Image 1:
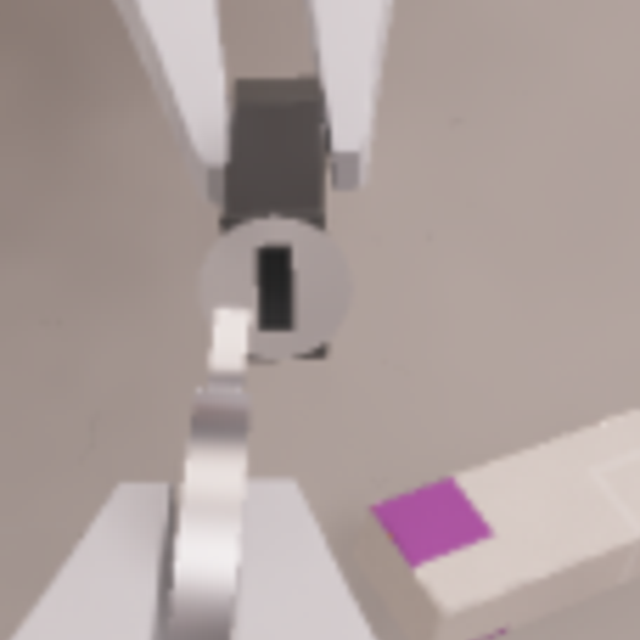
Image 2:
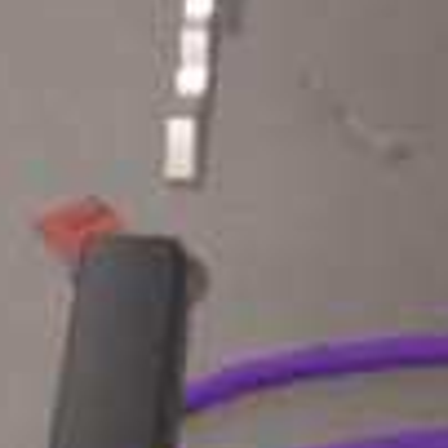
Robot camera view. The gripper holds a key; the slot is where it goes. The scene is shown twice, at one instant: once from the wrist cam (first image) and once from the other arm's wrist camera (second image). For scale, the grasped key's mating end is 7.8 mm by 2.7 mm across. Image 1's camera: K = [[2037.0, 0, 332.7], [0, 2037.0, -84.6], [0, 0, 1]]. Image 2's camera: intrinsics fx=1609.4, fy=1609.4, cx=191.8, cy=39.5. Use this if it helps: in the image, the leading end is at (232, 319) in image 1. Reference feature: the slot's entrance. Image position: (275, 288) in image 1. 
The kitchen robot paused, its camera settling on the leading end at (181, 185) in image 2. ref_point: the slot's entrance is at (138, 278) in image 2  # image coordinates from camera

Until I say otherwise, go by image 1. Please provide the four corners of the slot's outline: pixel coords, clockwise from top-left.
(255, 245), (292, 244), (295, 331), (258, 332)
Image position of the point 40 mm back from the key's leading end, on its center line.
(204, 597)
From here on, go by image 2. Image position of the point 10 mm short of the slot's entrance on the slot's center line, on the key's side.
(149, 199)
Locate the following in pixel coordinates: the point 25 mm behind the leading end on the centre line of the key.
(203, 13)
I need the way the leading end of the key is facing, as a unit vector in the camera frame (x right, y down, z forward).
[-0.10, 0.71, -0.70]
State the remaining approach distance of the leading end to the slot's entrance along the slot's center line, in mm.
10.2 mm
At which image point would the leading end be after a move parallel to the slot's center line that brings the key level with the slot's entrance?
(172, 266)
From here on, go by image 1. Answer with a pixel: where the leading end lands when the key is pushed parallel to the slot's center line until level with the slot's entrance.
(236, 267)
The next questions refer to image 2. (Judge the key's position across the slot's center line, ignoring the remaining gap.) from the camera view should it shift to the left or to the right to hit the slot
to the left
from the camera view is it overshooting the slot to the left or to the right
to the right
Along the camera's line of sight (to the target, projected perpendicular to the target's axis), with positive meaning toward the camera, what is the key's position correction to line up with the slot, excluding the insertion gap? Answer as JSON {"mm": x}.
{"mm": -2.6}
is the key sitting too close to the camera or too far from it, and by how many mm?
too close to the camera, 2.6 mm
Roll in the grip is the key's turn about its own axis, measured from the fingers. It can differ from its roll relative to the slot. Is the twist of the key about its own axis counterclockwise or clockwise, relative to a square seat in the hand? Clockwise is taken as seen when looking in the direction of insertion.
Clockwise
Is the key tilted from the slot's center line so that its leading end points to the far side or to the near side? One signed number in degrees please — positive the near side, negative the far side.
0.0
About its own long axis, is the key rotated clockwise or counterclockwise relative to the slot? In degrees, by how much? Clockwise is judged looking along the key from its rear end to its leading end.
Clockwise, 6.9°
